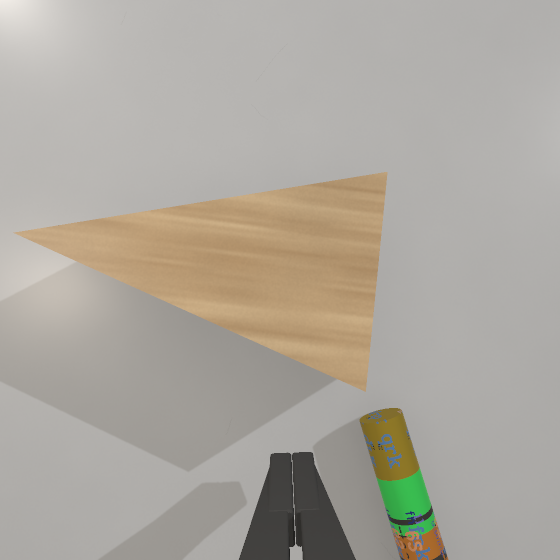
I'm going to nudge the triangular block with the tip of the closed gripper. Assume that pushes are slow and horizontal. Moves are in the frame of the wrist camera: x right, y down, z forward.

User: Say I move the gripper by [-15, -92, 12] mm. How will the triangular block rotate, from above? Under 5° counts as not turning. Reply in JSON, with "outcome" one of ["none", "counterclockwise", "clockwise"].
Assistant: {"outcome": "counterclockwise"}

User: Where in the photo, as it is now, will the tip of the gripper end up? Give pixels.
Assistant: [250, 203]
